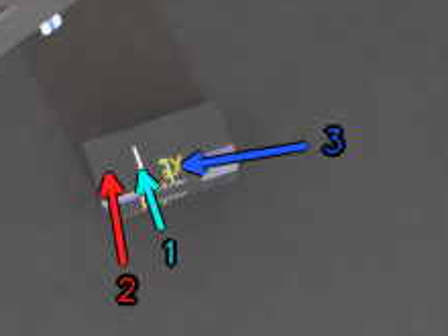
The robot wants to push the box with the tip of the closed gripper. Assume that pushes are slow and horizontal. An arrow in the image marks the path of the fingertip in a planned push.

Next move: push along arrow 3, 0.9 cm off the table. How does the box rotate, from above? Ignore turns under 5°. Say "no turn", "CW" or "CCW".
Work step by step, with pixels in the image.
The push goes from (304, 146) to (184, 165).
In the image, it goes mostly left.
The center of mass is at (162, 162). Projected to the push's height, it's at (163, 168).
The push's line passes through the center of mass.
Pushing left, through the center of mass, slides it with almost no turn.
Answer: no turn
